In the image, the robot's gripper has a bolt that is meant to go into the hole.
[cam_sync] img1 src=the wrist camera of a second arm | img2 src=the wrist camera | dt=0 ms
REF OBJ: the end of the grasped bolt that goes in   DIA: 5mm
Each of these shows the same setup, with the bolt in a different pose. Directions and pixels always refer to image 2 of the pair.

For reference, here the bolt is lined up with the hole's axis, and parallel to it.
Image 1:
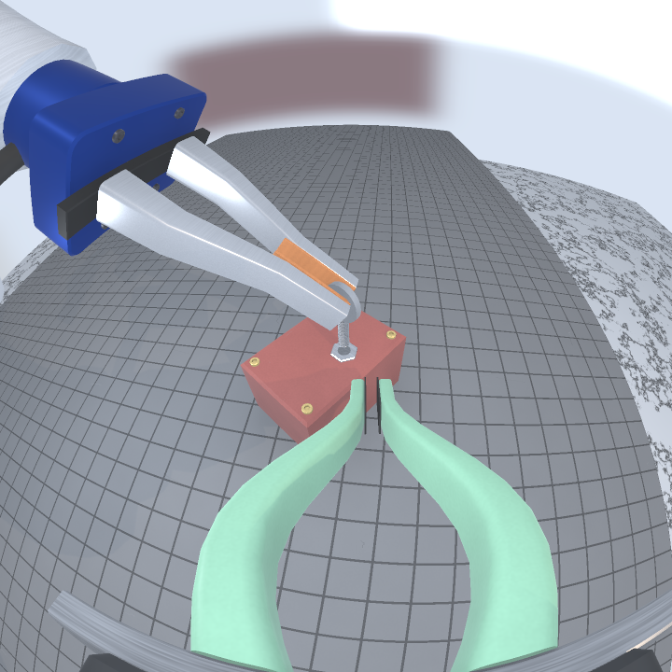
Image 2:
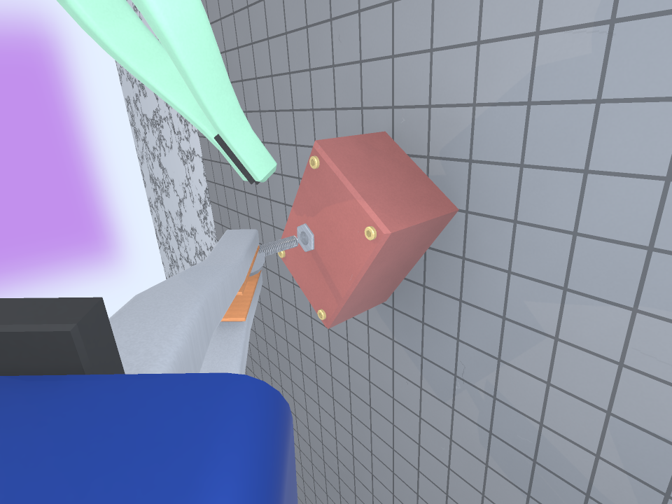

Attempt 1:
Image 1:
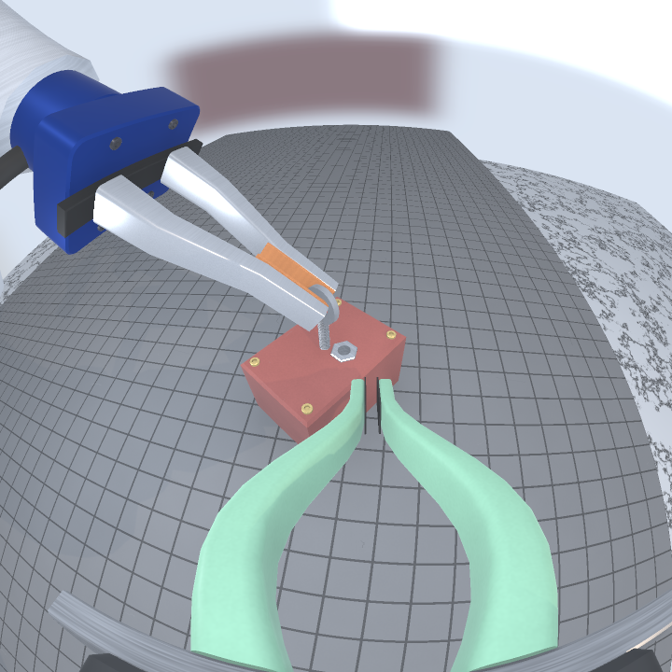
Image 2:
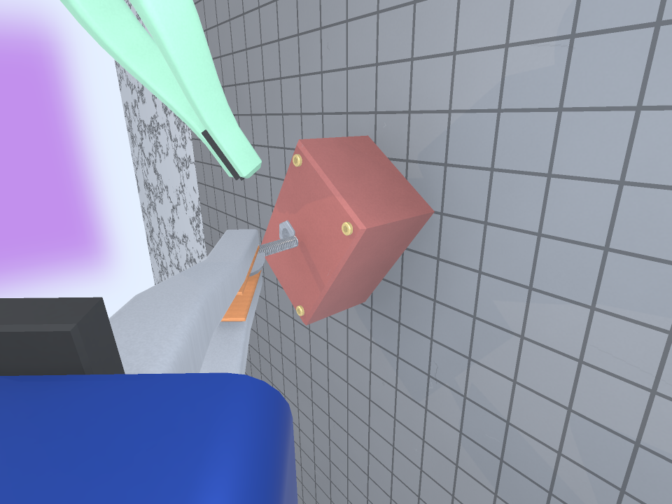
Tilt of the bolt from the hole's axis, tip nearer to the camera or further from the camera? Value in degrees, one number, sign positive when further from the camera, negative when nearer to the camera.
-1.4
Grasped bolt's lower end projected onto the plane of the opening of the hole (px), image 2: [297, 240]
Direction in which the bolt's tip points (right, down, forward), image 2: [0.78, -0.27, 0.57]

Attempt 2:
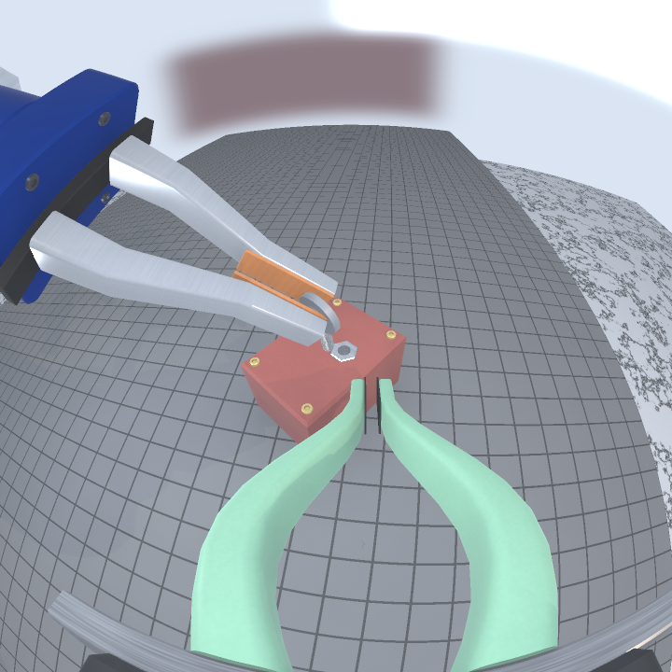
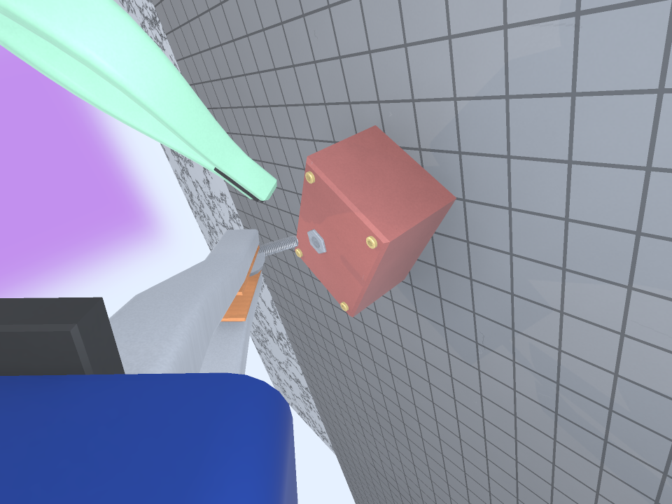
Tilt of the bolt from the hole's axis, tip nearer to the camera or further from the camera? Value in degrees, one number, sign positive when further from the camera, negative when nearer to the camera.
8.3
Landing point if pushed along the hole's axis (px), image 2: [317, 228]
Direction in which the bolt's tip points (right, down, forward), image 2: [0.78, -0.27, 0.57]

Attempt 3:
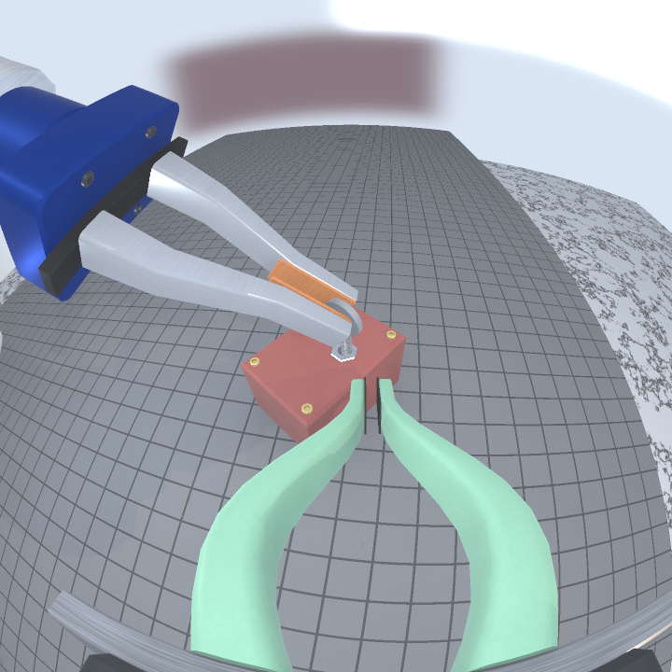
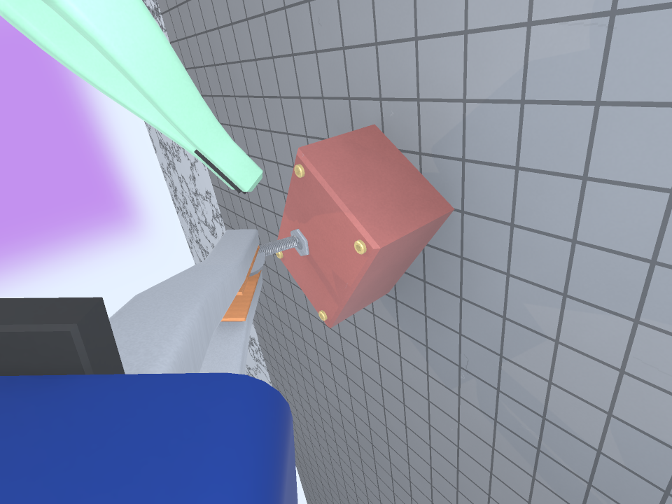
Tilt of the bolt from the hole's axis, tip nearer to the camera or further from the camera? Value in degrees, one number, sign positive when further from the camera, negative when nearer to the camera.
5.0
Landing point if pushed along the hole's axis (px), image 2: [296, 240]
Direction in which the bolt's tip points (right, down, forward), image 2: [0.78, -0.27, 0.57]
